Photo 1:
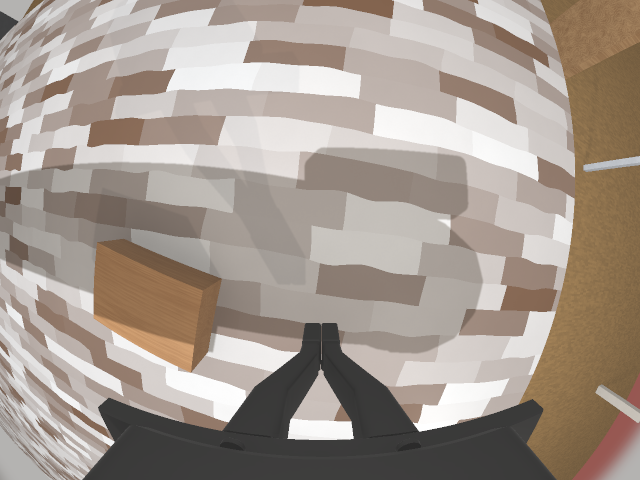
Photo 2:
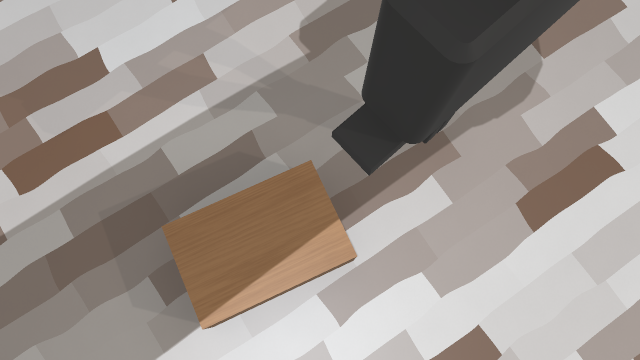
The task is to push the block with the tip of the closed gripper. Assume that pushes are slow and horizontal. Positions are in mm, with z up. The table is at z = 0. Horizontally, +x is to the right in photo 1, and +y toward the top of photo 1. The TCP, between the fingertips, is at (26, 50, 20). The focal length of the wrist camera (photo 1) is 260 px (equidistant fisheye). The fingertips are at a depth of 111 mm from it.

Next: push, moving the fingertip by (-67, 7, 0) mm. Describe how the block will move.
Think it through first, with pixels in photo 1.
The push goes from (321, 337) to (183, 315).
In photo 1, it goes mostly left.
The center of mass is at (150, 301). Projected to the push's height, it's at (142, 305).
The push's line passes through the center of mass.
Pushing left, through the center of mass, slides it with almost no turn.
Answer: It slides along with almost no turn.

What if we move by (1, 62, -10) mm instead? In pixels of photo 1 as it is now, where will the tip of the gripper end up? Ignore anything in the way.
(324, 198)

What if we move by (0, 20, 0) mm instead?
(321, 295)

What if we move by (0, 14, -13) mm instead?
(321, 298)

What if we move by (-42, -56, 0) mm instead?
(245, 419)

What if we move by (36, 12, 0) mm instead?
(400, 310)

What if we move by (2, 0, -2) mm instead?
(325, 335)
